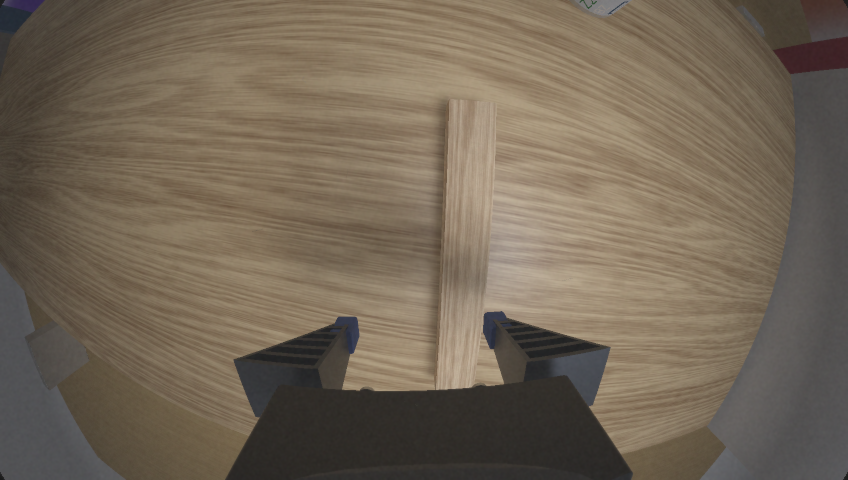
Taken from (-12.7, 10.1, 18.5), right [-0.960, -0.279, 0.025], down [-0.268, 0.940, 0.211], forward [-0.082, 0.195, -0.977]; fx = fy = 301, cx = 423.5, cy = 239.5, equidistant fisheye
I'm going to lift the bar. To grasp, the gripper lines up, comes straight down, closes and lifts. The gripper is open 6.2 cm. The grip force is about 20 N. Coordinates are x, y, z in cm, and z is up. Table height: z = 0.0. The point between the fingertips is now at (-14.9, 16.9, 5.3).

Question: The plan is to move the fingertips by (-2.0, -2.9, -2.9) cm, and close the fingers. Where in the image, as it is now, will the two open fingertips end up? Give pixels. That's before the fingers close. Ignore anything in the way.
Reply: (412, 267) and (520, 263)

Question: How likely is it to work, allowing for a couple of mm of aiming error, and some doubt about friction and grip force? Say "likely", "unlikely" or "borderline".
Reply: unlikely

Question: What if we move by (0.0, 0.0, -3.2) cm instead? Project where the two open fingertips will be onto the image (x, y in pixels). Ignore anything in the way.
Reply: (368, 301) and (472, 298)

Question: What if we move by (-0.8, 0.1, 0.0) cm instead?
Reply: (374, 332) and (497, 327)

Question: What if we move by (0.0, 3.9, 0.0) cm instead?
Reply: (346, 383) and (457, 382)

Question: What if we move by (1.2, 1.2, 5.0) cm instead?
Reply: (301, 403) and (467, 405)

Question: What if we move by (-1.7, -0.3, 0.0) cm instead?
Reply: (393, 330) and (515, 323)

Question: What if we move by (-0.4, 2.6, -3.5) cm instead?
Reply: (366, 336) and (464, 333)
